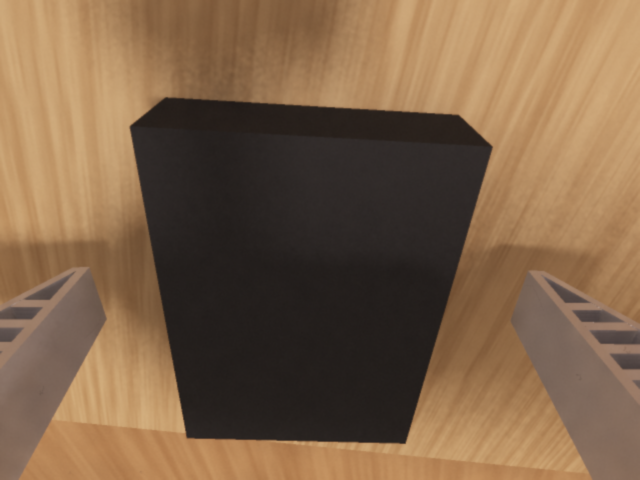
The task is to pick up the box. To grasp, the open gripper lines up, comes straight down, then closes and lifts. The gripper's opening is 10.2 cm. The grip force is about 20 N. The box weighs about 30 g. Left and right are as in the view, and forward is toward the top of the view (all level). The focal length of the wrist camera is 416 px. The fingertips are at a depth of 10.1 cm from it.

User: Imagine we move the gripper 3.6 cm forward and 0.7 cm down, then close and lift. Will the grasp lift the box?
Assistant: Yes.
